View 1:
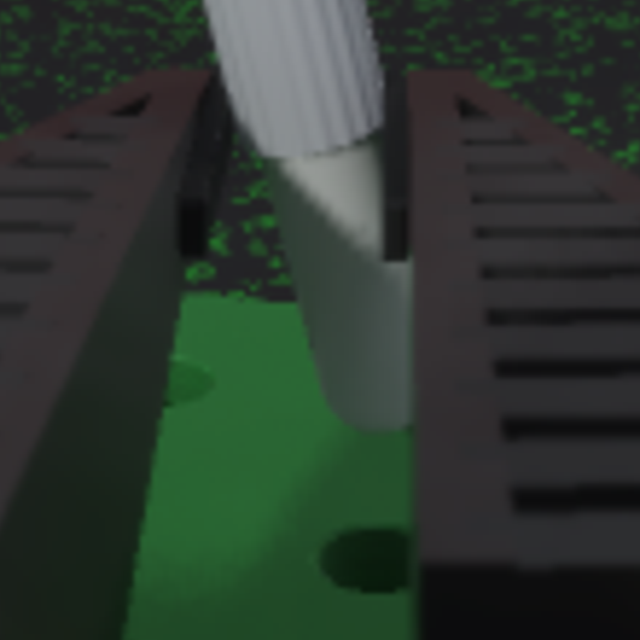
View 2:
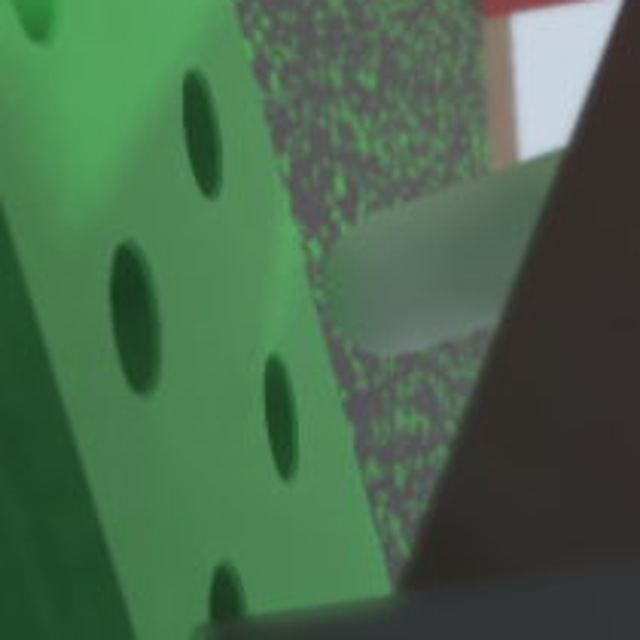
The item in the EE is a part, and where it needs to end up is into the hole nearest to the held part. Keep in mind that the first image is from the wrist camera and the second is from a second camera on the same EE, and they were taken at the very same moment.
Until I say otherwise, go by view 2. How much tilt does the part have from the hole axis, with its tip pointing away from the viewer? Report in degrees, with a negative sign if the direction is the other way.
8

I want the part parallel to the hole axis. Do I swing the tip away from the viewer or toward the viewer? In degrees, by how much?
toward, 8 deg

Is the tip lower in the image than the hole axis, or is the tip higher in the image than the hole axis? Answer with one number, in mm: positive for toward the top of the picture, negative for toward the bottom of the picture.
-1.2

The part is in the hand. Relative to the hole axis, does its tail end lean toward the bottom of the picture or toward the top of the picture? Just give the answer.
up

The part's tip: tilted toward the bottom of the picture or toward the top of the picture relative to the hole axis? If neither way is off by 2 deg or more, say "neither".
down
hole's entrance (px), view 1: [377, 556]
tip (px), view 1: [390, 424]
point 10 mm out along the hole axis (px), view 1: [377, 446]
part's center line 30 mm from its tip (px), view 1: [296, 49]
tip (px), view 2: [329, 305]
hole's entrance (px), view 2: [136, 317]
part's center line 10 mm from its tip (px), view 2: [475, 253]
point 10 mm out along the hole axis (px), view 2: [290, 292]
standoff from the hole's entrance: 12.3 mm
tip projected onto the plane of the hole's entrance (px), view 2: [139, 337]
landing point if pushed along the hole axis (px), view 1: [390, 562]
